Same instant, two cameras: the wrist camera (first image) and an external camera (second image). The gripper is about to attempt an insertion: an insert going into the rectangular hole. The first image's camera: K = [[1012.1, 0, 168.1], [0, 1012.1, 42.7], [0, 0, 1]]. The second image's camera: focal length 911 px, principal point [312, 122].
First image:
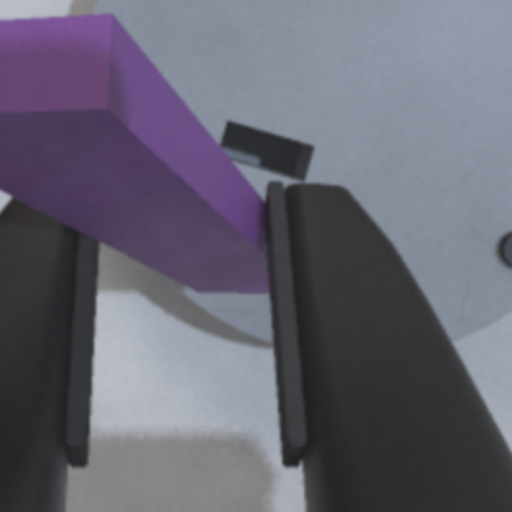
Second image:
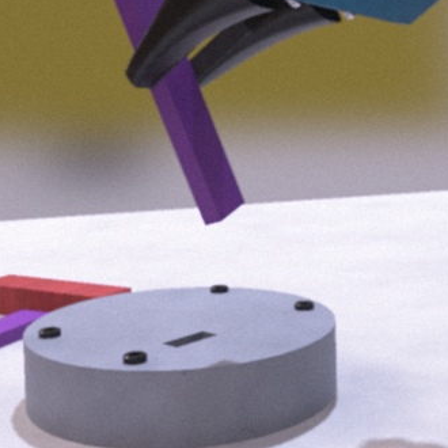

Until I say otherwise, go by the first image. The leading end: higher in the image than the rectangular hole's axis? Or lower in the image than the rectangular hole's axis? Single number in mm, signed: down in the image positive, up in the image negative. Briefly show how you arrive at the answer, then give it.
Leading end at [252, 273], rectangular hole at [265, 151]
Gap along the axis ≈ 37.2 mm
Pushed straight in, it lands at [240, 239]
Its miss has a component of 88.7 px down in the image
Scale that way ≈ 5.89 px/mm
Offset = 88.7 / 5.89 = 15.1 mm
Answer: 15.1
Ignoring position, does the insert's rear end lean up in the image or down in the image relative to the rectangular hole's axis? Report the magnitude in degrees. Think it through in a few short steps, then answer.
Leading end at [252, 273]
50 mm back along its center line: [158, 200]
If it were straight, that would be at [285, 363]
The difference has a component of 156.6 px up in the image
At about 11.66 px/mm, that's 156.6 / 11.66 = 13.4 mm
Its rear end leans asin(13.4 / 50) = 16° that way, so its leading end points down in the image
Answer: 16 deg up
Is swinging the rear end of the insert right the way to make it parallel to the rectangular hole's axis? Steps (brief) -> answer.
Leading end at [252, 273]
50 mm back along its center line: [158, 200]
If it were straight, that would be at [285, 363]
The difference has a component of 125.2 px left
At about 11.51 px/mm, that's 125.2 / 11.51 = 10.9 mm
Its rear end leans asin(10.9 / 50) = 13° that way, so its leading end points right
Answer: Yes
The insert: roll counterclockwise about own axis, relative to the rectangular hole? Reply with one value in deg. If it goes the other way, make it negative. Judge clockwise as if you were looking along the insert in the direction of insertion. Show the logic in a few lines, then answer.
Across its leading end, its midline runs from [252, 293] to [252, 252]
Matched to the rectangular hole, that would run from [246, 292] to [258, 253]
So it's rolled about 17° counterclockwise
Answer: 17
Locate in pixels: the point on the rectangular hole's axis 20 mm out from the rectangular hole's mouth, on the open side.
[274, 155]
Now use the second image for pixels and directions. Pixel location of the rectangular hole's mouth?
[190, 339]
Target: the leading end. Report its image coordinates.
[225, 214]
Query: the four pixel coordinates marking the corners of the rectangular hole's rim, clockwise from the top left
[161, 343], [202, 331], [218, 334], [176, 347]
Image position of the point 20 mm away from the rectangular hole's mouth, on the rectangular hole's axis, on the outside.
[188, 269]
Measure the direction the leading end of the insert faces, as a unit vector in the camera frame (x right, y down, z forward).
[0.35, 0.93, 0.13]
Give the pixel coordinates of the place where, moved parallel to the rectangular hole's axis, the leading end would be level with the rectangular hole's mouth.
[228, 349]
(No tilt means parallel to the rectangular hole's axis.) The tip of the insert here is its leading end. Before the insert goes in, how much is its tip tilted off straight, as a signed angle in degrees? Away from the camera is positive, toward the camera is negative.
+3°
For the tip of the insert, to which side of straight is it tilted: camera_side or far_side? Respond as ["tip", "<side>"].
["tip", "far_side"]
